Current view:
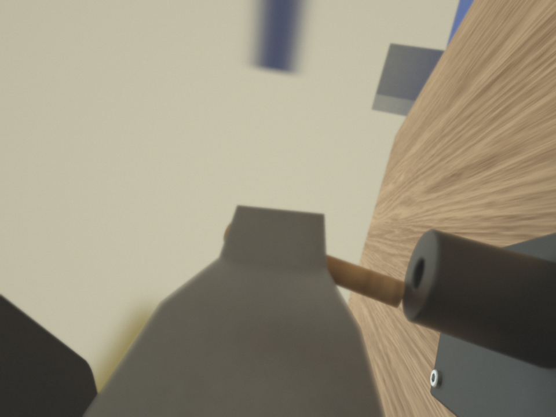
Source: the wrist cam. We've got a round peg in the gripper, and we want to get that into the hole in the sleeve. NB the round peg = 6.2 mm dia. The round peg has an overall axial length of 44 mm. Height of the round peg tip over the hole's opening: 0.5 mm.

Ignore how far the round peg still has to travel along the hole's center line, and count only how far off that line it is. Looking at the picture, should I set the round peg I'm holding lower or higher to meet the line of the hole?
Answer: higher
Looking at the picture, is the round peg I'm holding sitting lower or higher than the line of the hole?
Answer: lower
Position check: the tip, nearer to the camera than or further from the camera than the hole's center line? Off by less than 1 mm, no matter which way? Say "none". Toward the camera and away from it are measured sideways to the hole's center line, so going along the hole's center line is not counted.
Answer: Further
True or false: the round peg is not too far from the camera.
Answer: False
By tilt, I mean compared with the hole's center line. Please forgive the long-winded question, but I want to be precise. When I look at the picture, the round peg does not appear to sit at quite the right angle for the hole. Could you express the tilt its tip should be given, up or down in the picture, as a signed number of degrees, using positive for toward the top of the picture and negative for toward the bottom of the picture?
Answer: +2°
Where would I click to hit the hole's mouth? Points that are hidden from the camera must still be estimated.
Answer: [417, 273]
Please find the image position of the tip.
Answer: [399, 294]
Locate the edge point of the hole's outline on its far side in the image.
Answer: [413, 272]
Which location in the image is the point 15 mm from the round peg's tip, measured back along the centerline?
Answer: [335, 271]
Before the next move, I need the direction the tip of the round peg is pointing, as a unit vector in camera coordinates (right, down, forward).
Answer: [0.92, 0.29, -0.26]
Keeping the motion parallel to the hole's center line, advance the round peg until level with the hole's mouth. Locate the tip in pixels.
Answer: [402, 295]
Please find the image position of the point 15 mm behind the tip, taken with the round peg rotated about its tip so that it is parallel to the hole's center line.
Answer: [335, 273]
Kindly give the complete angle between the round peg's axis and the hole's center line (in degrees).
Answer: 2 degrees
